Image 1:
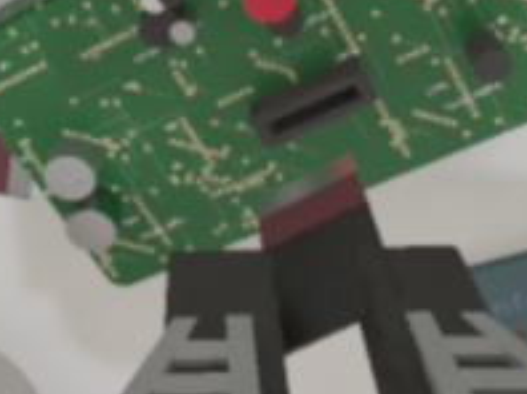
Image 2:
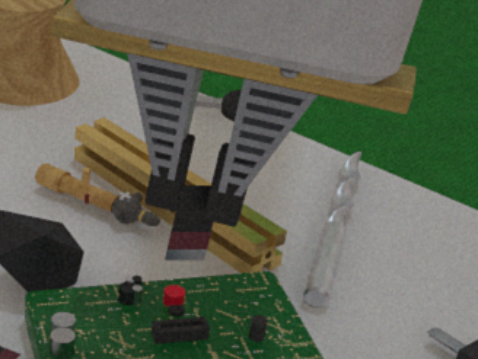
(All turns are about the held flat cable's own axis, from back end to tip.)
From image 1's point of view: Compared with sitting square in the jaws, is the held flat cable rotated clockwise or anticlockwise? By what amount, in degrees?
29.2° anticlockwise
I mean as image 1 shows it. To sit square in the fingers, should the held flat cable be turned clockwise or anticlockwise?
Clockwise
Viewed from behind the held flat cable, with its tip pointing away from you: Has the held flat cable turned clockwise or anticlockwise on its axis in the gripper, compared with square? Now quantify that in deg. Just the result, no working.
29.2° anticlockwise
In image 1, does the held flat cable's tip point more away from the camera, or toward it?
Away
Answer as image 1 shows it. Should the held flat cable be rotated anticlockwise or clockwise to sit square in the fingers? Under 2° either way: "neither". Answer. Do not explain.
Clockwise
